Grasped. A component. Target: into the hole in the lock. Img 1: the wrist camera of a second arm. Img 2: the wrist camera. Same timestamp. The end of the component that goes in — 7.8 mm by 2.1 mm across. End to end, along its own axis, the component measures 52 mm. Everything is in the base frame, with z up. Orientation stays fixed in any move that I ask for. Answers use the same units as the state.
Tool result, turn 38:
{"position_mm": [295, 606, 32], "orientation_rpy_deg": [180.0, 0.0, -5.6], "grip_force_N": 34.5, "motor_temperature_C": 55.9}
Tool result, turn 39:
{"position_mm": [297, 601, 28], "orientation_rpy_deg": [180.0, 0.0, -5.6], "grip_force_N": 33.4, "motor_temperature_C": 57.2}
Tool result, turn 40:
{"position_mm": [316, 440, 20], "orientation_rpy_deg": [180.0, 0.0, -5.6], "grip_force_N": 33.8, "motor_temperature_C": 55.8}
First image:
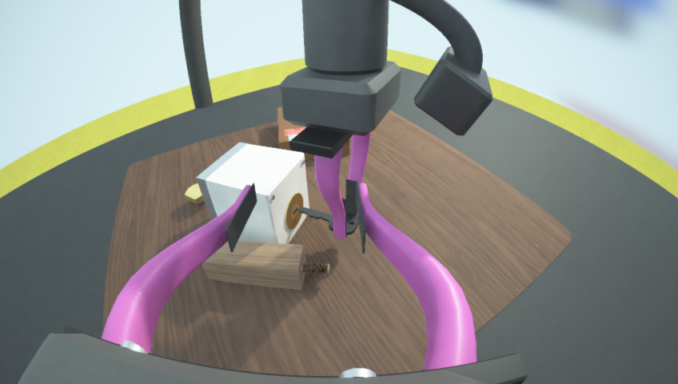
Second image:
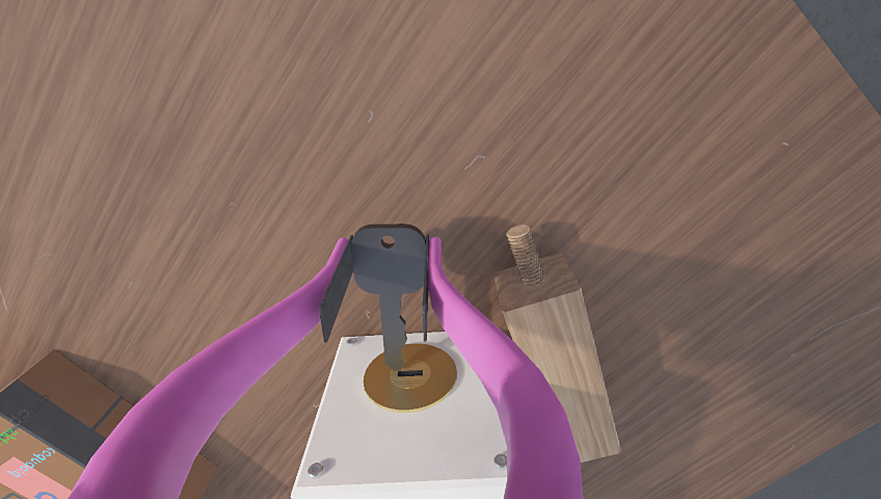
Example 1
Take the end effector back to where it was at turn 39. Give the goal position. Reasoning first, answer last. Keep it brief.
Now at [316, 440, 20]
Move by [-19, 161, 8]
x: 316 - 19 = 297
y: 440 + 161 = 601
z: 20 + 8 = 28
Answer: [297, 601, 28]
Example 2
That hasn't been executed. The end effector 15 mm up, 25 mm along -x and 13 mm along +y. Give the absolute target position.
[291, 453, 35]
